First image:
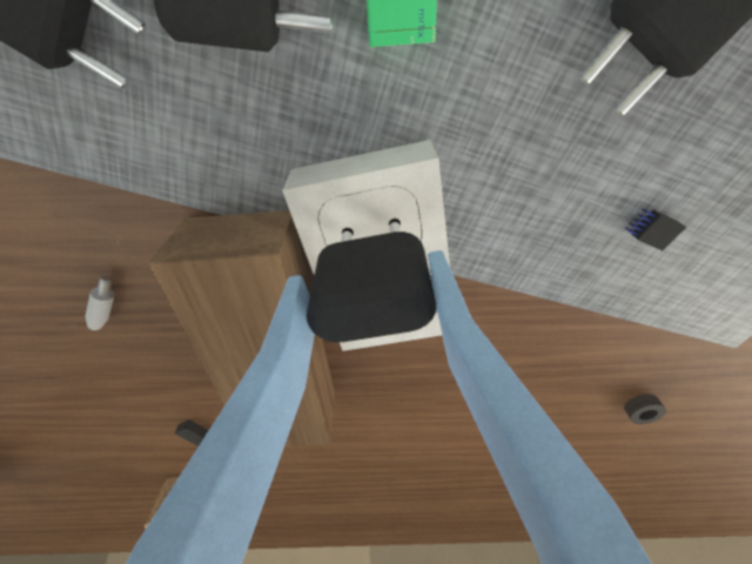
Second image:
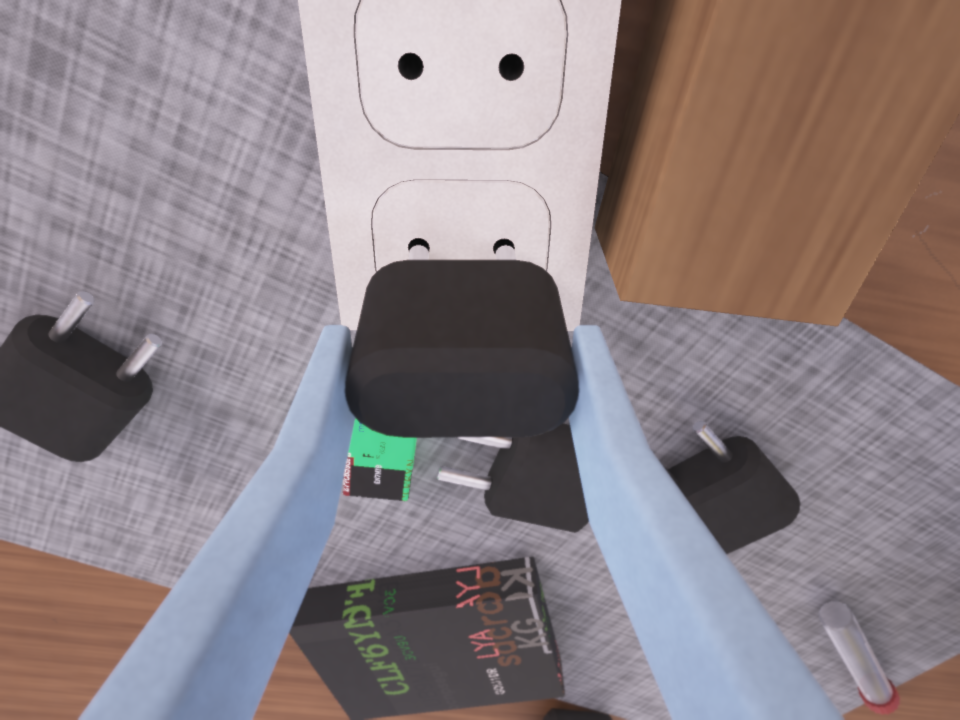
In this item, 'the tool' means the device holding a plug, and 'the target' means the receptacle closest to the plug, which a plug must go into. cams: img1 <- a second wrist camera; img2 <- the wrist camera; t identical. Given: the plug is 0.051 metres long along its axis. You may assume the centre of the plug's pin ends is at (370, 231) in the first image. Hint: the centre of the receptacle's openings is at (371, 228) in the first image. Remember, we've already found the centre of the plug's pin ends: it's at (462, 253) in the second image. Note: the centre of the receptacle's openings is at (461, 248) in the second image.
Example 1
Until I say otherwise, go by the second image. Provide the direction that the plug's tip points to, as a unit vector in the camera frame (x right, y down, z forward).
[-0.01, -0.60, 0.80]
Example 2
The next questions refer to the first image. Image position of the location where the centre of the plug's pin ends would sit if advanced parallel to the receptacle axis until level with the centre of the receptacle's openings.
(370, 228)
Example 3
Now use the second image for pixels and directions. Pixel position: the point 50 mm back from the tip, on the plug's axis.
(462, 401)
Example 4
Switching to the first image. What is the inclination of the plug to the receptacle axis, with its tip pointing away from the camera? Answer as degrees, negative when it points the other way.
0
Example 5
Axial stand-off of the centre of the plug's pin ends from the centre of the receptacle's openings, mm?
2.5 mm
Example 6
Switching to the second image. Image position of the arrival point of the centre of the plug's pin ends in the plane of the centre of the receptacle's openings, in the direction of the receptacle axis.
(462, 248)
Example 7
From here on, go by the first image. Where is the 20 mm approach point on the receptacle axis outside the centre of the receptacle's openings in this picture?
(371, 255)
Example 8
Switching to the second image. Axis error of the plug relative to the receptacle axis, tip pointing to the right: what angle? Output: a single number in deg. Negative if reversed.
0
